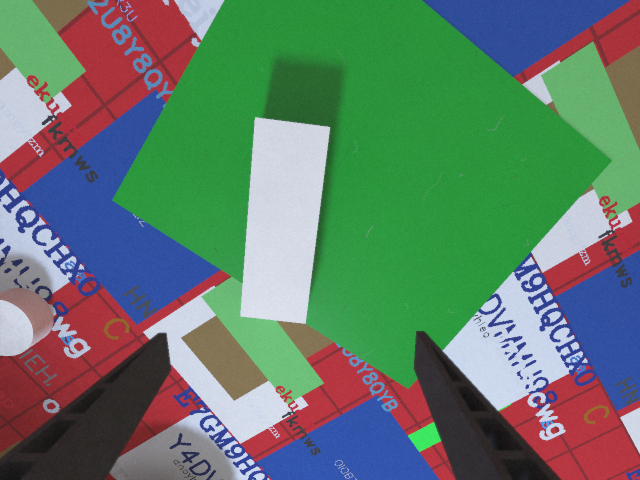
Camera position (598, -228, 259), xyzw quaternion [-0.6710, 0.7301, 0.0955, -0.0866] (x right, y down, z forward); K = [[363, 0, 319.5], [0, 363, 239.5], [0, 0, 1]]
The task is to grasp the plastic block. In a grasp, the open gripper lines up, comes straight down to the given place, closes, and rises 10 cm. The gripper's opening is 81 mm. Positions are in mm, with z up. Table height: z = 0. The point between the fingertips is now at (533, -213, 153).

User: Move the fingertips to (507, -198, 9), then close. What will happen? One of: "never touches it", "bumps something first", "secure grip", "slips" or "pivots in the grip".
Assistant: secure grip

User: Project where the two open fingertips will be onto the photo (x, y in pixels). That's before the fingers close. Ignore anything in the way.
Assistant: (235, 275) and (345, 275)

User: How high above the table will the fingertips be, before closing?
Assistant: 9 mm

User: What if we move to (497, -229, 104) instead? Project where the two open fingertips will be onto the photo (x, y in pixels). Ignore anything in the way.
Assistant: (257, 359) and (425, 358)

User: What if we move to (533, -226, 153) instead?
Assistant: (210, 348) and (457, 346)
